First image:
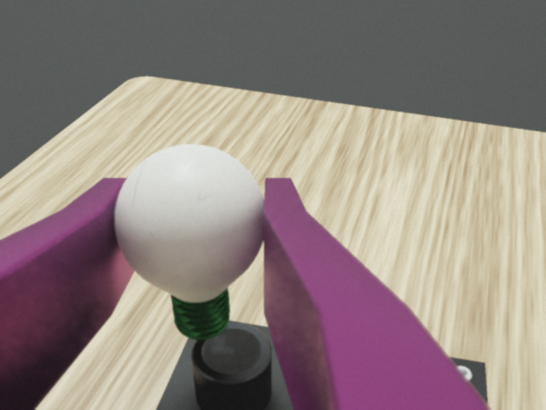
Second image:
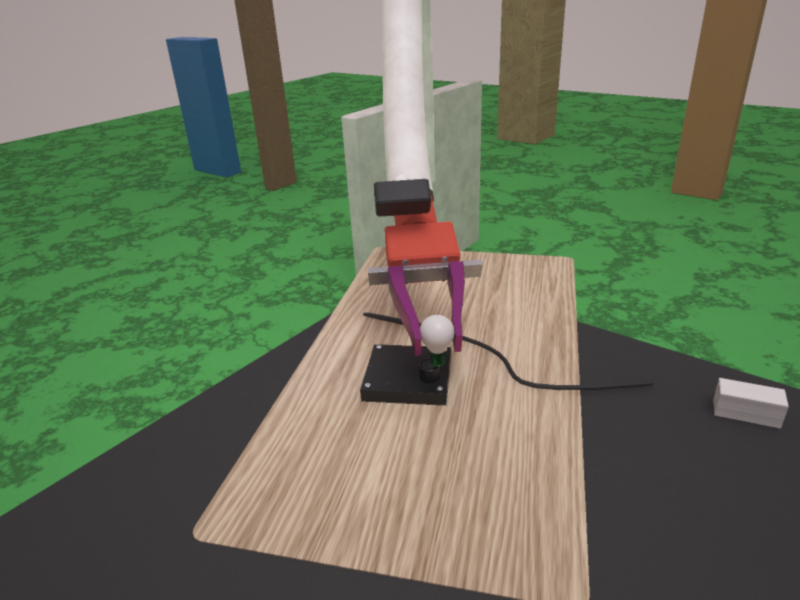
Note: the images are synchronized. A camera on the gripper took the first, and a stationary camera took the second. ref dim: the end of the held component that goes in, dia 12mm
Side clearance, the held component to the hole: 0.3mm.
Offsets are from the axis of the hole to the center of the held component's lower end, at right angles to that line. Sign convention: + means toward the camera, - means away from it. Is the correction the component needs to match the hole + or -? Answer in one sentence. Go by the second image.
The correction is -.

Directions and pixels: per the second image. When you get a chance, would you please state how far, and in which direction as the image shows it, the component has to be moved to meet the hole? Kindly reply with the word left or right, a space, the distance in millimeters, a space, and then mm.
left 6.7 mm

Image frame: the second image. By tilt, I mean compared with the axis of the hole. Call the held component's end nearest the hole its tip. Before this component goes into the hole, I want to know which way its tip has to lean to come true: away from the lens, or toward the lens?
Away from the lens

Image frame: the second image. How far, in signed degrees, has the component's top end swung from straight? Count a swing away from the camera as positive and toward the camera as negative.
+4.8°
